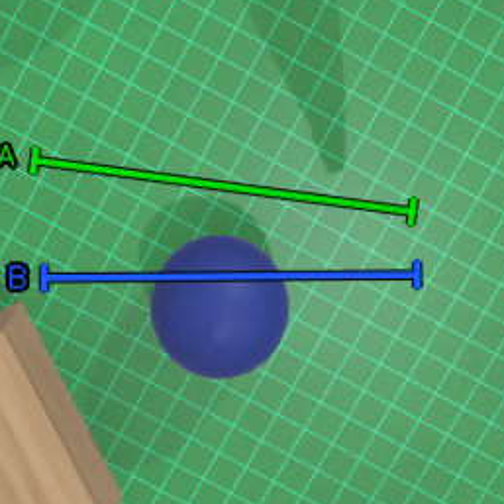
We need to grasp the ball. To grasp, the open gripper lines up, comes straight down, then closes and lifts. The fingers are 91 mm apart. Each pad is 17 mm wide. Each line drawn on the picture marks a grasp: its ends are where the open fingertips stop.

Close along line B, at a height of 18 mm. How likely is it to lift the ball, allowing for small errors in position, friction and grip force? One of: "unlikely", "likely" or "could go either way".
likely
